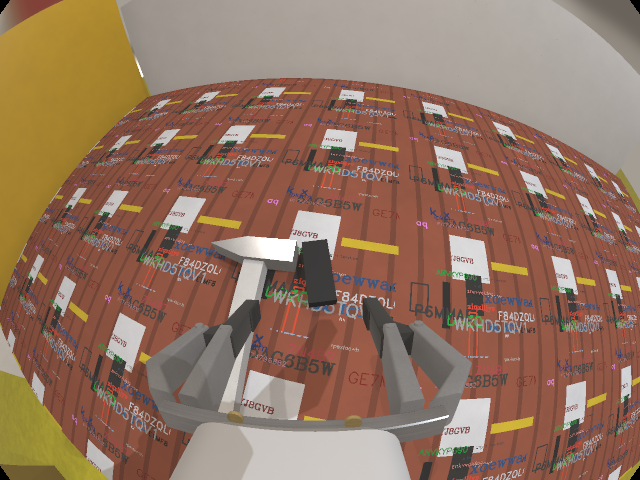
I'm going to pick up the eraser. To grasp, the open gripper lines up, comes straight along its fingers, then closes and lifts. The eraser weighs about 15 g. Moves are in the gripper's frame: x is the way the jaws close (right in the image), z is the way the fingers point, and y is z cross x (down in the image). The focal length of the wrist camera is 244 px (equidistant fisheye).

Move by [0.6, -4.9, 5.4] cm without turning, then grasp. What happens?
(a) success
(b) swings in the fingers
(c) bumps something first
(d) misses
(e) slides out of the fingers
d

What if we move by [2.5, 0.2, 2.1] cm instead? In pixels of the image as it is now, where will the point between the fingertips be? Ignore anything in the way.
[345, 299]

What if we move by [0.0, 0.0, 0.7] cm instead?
[311, 305]
